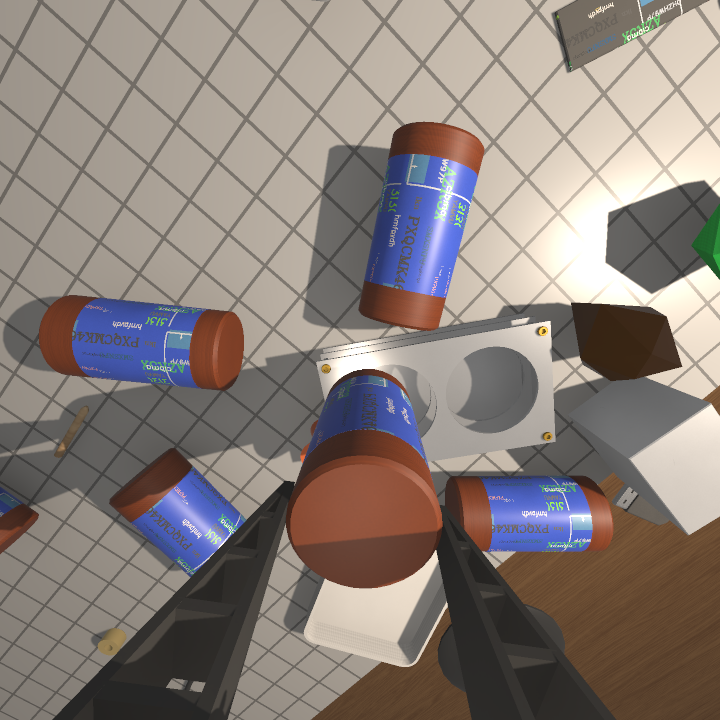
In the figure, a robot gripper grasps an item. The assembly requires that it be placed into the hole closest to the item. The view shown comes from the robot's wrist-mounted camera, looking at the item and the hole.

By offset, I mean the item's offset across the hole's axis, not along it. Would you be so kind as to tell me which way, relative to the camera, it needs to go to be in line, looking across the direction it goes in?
Away from the camera
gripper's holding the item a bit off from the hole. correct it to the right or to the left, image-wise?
to the right
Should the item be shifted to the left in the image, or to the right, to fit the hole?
It should be shifted to the right.
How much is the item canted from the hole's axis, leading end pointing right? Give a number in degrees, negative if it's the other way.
1
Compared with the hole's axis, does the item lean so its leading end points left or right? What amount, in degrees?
right, 1°
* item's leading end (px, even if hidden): (368, 408)
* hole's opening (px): (391, 408)
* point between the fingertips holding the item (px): (363, 503)
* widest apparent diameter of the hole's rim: 91 px
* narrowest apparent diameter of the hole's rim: 84 px
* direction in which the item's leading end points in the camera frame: [0.03, -0.26, 0.96]
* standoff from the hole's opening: 13.3 mm
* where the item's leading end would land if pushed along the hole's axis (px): (367, 401)
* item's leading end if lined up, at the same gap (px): (392, 416)
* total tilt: 1°
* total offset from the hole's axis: 16.4 mm
